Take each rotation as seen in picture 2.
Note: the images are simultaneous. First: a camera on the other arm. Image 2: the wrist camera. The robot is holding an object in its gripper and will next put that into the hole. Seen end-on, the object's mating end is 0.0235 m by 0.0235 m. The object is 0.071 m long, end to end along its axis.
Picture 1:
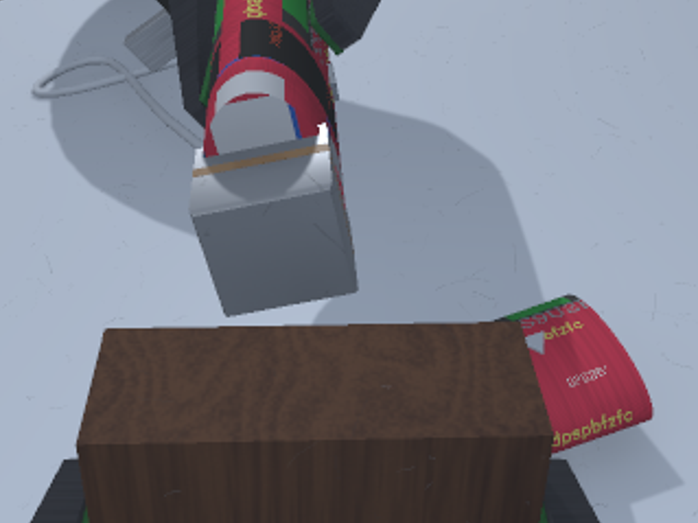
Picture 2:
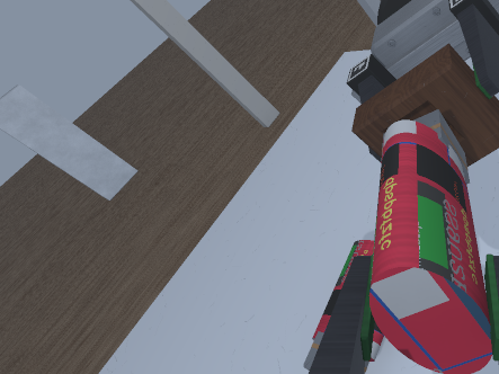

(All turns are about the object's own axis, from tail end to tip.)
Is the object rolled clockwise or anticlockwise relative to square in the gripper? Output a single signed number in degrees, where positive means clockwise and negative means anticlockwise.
-27
